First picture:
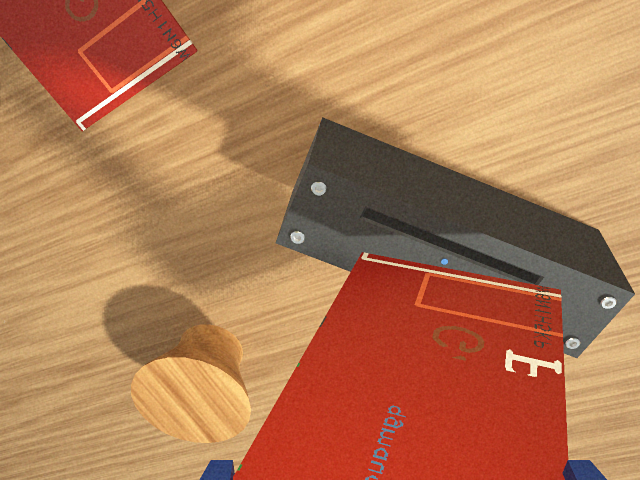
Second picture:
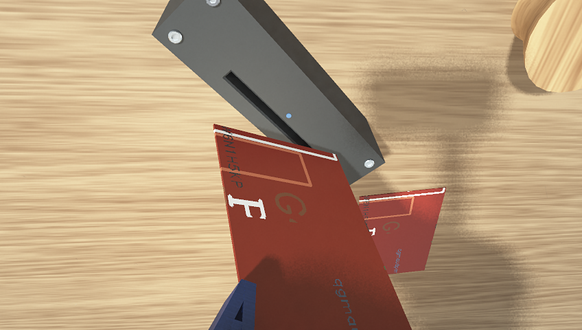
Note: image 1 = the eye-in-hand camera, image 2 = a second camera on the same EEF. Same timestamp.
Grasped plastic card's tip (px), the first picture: [456, 270]
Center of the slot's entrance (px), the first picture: [452, 248]
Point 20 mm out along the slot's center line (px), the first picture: [458, 289]
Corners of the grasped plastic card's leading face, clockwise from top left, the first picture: [366, 252], [555, 288], [554, 291], [366, 255]
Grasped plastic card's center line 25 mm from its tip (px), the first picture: [442, 322]
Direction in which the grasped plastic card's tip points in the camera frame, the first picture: [0.33, -0.44, 0.84]
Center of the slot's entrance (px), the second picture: [279, 122]
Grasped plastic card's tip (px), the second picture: [280, 141]
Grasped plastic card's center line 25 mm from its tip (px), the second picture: [296, 193]
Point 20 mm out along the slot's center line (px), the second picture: [282, 153]
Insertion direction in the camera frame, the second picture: [-0.08, -0.63, 0.77]
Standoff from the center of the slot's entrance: 12.0 mm
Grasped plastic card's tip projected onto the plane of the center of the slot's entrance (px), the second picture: [278, 123]
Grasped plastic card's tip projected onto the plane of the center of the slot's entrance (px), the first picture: [452, 247]
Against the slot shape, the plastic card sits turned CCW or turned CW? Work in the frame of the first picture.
CCW
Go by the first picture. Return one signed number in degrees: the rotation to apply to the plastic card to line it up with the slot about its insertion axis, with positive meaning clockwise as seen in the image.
21
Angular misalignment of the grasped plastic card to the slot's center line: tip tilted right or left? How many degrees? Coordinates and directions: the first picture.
11 deg right
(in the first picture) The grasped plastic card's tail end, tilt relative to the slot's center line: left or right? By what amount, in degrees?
11 deg left
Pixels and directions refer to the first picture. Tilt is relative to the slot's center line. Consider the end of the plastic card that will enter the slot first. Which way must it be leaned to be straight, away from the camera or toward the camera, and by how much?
Toward the camera, 7°
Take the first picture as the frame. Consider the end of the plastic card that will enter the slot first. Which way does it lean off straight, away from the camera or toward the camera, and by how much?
Away from the camera, 7°
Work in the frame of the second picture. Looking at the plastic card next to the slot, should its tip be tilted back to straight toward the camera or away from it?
Its tip should be tilted back away from the camera.
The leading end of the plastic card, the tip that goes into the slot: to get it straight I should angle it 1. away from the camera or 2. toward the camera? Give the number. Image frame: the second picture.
1
